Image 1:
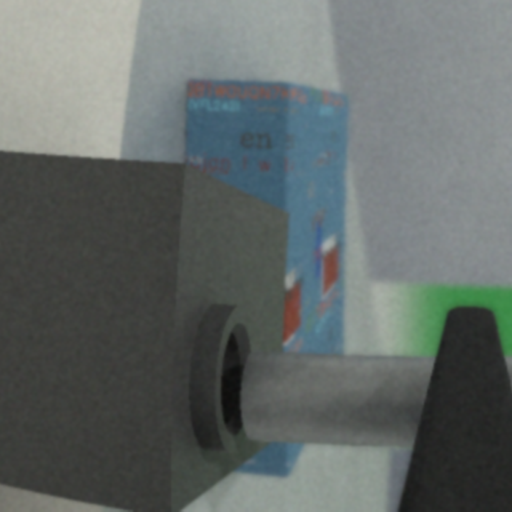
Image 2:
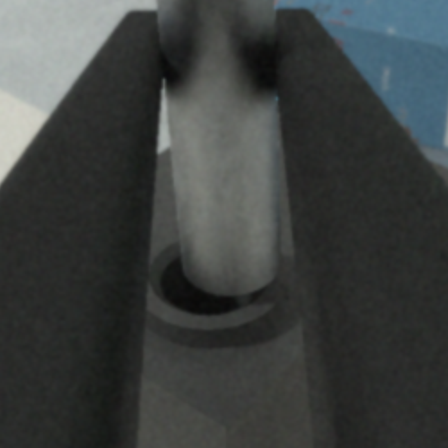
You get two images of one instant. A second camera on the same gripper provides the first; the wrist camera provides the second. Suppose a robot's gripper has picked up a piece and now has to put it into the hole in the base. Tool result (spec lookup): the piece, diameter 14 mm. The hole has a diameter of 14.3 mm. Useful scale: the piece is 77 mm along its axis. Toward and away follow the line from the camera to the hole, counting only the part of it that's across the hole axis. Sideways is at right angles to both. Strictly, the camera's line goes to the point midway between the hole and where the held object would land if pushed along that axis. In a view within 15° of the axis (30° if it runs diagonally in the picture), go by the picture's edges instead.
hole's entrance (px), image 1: (237, 379)
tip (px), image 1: (253, 395)
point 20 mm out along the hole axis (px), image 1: (369, 389)
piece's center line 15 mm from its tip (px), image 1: (351, 400)
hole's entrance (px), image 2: (209, 273)
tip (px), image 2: (231, 261)
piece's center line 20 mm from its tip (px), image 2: (224, 146)
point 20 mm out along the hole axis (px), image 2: (206, 160)
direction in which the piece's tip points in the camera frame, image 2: [0.05, 0.88, 0.48]
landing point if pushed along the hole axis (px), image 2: (231, 272)
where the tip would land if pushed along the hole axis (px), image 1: (240, 393)

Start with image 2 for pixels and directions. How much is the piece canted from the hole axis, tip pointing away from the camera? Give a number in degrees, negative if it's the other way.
0

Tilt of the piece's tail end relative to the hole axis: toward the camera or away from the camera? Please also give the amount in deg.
0°

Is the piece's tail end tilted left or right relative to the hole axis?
left

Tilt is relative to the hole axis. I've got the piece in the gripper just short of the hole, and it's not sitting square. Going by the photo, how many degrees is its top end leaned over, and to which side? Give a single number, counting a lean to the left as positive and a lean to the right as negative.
2°
